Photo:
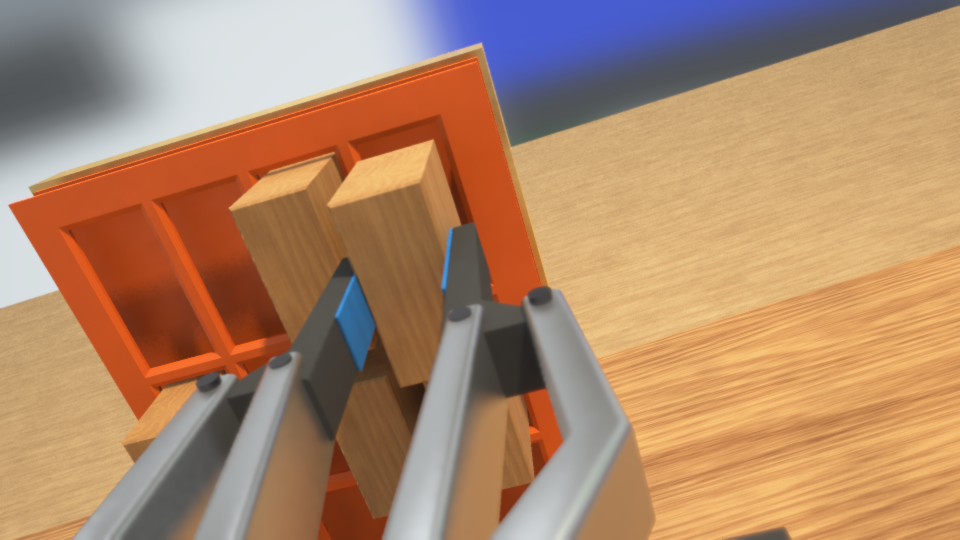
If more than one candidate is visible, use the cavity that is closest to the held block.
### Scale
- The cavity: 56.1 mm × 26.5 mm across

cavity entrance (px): [423, 216]
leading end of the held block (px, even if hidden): [424, 231]
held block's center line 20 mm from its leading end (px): [418, 256]
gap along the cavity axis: 11.7 mm
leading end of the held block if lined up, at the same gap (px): [420, 229]
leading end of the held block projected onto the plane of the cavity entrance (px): [426, 219]

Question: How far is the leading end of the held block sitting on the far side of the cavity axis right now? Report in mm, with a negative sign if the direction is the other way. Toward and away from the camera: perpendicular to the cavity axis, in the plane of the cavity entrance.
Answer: +0.6
